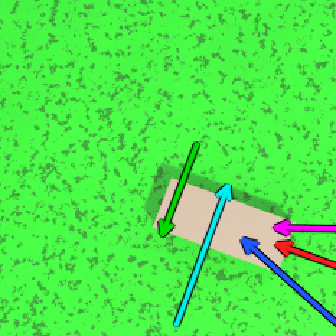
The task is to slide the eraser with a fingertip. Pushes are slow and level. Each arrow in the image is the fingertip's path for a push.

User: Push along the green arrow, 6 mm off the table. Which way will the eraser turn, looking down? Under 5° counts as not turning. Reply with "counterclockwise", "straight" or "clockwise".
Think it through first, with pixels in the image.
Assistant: The push goes from (196, 144) to (162, 234).
In the image, it goes mostly down.
The center of mass is at (225, 226).
The push's line passes left of the center of mass.
Pushing down, left of the center of mass, turns it counterclockwise.
Answer: counterclockwise
